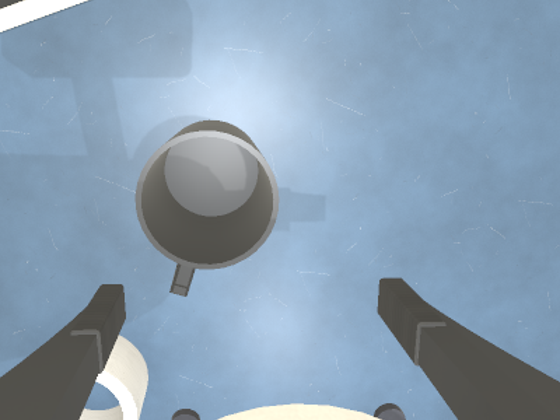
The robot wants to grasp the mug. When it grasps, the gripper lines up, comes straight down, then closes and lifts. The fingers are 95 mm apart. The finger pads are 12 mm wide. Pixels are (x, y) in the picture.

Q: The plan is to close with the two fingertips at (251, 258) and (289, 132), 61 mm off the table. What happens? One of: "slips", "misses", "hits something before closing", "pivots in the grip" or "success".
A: slips
